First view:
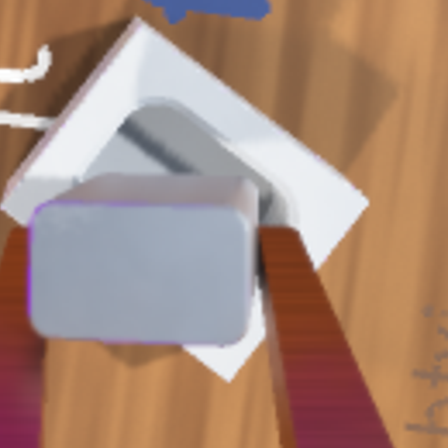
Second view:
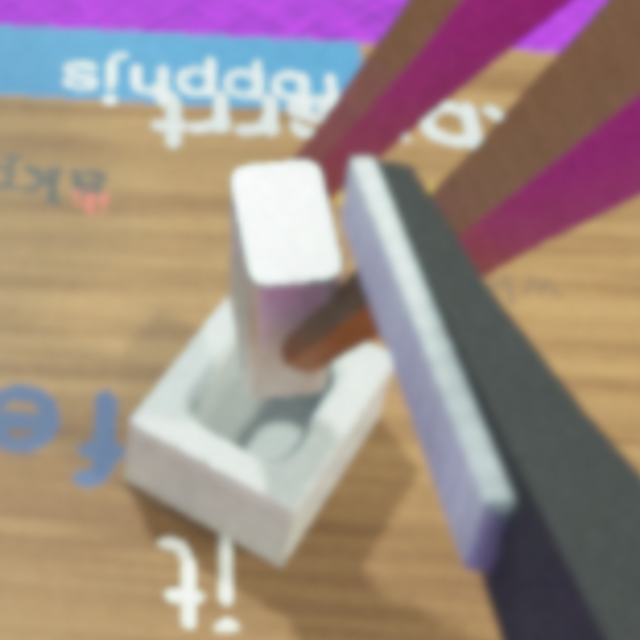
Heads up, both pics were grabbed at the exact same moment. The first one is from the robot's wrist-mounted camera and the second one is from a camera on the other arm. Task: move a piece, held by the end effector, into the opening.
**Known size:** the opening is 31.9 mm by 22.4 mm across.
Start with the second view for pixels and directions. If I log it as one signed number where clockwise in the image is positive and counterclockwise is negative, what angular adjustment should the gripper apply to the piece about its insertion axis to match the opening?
38°

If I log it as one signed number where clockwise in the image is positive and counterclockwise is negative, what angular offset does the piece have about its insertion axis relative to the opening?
-38°

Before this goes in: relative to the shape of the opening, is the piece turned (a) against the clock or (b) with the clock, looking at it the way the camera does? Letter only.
a

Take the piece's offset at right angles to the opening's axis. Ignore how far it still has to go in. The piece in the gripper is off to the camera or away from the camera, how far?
To the camera, 3.5 mm.

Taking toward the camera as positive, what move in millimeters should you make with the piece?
-3.5 mm

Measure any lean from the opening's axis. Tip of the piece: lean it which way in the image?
Left

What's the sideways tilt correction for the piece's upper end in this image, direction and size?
Right, 4°

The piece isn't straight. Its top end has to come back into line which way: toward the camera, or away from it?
away

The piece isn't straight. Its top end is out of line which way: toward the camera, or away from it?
toward

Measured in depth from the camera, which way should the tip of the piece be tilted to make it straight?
Toward the camera
